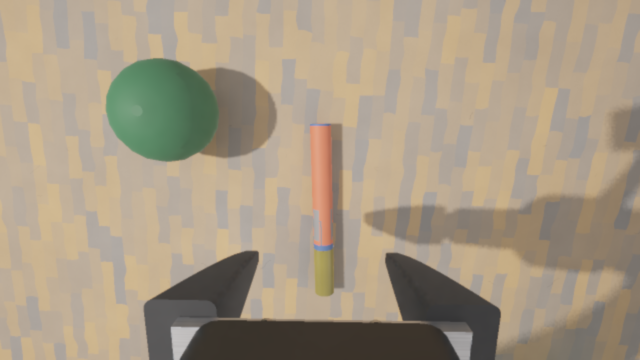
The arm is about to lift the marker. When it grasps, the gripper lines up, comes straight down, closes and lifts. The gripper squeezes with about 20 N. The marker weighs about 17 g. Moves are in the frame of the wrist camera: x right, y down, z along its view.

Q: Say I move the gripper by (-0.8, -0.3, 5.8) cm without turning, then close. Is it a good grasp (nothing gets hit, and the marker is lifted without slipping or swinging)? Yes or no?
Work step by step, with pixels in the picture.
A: Open fingertips: (263, 233) and (357, 234)
Their height above the table: 3.3 cm
Way in: clear.
Between the pads: nothing. They close 1.7 cm short of it.
Answer: No
